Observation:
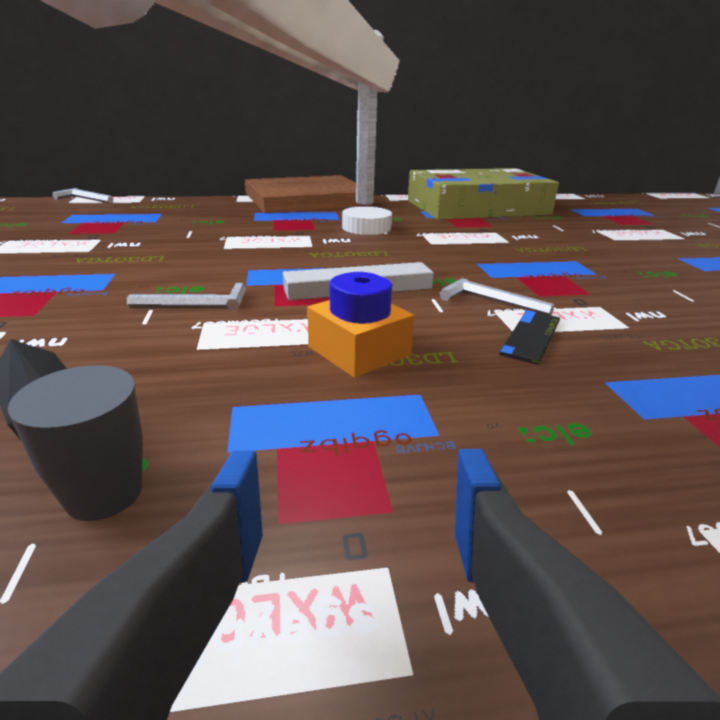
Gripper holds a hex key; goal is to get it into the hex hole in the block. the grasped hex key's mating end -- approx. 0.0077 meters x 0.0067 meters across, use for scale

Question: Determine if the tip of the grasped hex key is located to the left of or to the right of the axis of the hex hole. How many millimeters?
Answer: Left, 0.1 mm
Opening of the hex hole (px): [362, 279]
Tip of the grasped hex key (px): [364, 203]
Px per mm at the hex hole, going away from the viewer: 0.8
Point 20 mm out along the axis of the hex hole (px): [363, 235]
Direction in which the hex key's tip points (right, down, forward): [-0.03, 0.87, 0.49]
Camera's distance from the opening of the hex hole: 23.0 cm
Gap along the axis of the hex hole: 33.8 mm
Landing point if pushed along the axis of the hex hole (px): [362, 279]
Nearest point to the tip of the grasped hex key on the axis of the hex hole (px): [364, 203]
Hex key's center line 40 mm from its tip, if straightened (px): [367, 95]
